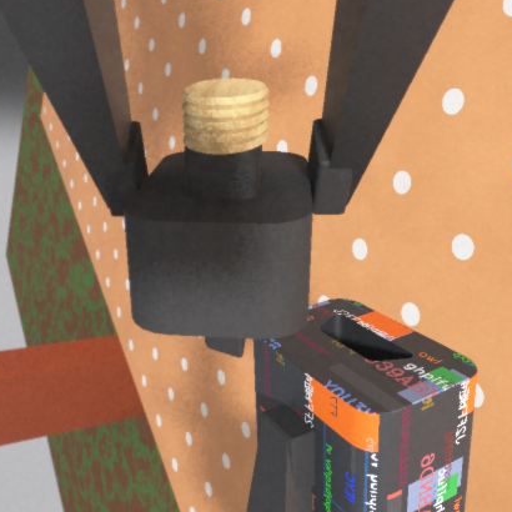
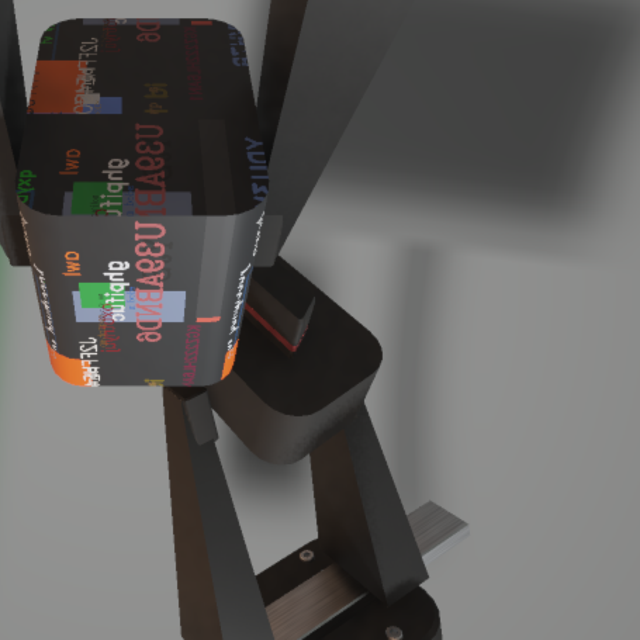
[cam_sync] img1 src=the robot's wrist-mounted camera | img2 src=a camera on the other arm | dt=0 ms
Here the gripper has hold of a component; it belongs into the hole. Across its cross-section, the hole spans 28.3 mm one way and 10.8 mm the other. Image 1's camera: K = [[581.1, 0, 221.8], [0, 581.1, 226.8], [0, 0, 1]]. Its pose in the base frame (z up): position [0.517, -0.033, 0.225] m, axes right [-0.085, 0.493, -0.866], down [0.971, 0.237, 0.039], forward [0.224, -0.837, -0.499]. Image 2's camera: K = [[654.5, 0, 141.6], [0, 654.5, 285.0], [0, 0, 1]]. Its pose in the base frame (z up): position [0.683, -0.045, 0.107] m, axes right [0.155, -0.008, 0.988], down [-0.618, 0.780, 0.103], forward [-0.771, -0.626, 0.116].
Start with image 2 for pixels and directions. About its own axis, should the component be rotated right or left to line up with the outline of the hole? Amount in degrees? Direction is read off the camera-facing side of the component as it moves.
Left, 35.2°

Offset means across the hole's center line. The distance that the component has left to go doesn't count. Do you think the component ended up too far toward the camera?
No

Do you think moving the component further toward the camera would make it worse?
No

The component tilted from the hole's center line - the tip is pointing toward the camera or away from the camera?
Away

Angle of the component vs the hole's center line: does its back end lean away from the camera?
No

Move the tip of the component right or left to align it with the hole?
Left

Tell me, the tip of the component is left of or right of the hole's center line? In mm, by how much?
Right, 32.7 mm
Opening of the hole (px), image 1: [359, 338]
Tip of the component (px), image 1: [228, 327]
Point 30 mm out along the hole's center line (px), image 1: [361, 227]
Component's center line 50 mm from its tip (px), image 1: [226, 115]
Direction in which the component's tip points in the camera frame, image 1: [0.01, 0.94, 0.35]
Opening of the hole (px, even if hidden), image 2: [128, 274]
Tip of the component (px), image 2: [274, 278]
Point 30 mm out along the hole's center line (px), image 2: [130, 351]
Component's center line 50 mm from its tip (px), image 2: [248, 396]
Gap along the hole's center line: 10.1 mm
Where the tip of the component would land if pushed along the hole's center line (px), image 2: [282, 249]
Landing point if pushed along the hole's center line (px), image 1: [230, 365]

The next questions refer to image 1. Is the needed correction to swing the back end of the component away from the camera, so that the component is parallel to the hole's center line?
Yes
